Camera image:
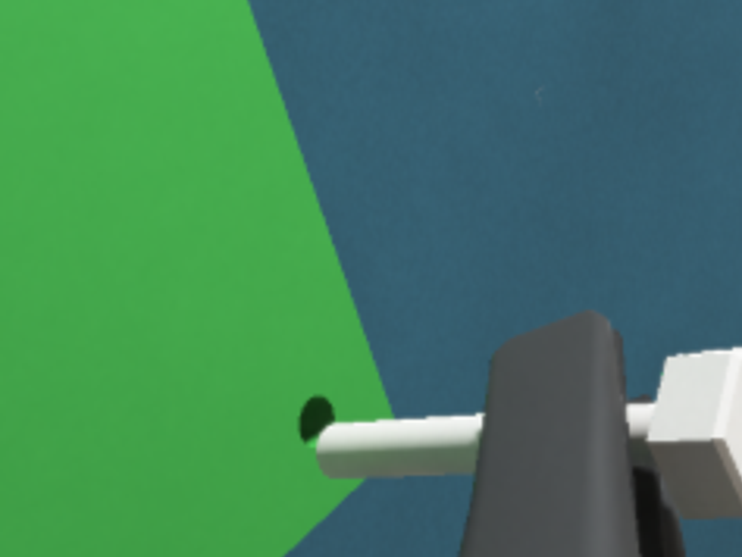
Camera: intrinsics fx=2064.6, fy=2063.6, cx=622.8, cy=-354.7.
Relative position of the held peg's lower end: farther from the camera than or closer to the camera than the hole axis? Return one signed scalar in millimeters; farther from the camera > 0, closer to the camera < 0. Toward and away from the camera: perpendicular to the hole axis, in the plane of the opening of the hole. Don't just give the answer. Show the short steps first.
Tip at (332, 451), hole at (316, 421)
Gap along the axis ≈ 13.1 mm
Pushed straight in, it lands at (222, 443)
Its miss has a component of 91.2 px closer to the camera
Scale that way ≈ 8.54 px/mm
Offset = 91.2 / 8.54 = 10.7 mm
So: -10.7

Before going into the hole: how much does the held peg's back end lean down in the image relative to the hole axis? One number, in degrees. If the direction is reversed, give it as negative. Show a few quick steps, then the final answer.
Tip at (332, 451)
30 mm back along its center line: (614, 437)
If it were straight, that would be at (630, 474)
The difference has a component of 36.5 px up in the image
At about 15.03 px/mm, that's 36.5 / 15.03 = 2.4 mm
Its back end leans asin(2.4 / 30) = 5° that way, so its tip points down in the image
So: -5

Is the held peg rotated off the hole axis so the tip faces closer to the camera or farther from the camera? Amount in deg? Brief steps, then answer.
If it were straight, the held peg would be seen about 45° from end-on
It's seen about 42° from end-on
Its back end leans 45 - 42 = 3° closer to the camera, so its tip points farther from the camera
So: Farther, 3°

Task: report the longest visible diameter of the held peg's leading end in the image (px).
55 px

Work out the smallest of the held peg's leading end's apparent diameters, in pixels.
38 px

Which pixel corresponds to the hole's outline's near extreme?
(299, 420)

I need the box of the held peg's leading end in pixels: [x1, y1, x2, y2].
[313, 424, 352, 479]

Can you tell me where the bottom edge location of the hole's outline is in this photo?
(313, 447)

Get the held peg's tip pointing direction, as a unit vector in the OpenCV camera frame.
[-0.75, 0.27, 0.60]

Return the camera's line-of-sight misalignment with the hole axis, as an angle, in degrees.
45°

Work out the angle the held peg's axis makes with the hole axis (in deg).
6°
